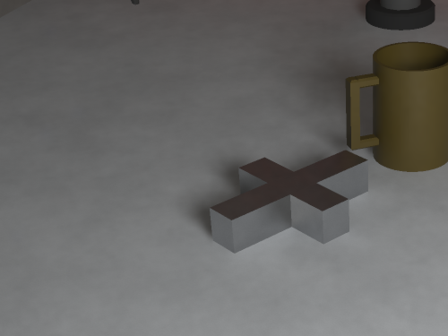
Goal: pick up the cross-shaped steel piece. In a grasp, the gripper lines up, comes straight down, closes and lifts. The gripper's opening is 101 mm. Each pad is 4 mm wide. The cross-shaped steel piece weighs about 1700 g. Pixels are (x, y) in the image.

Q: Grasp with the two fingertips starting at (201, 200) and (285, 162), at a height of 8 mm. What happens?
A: The fingers miss it, and close on air.
